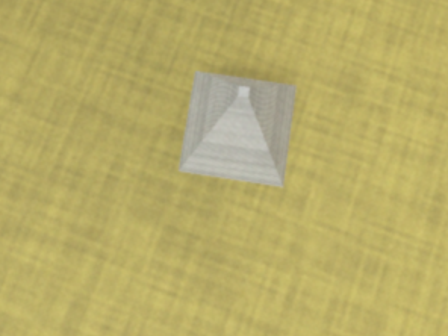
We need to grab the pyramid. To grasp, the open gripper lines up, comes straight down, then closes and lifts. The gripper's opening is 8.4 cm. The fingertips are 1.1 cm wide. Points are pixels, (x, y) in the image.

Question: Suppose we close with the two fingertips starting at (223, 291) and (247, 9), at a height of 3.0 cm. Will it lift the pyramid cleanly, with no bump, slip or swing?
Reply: Yes
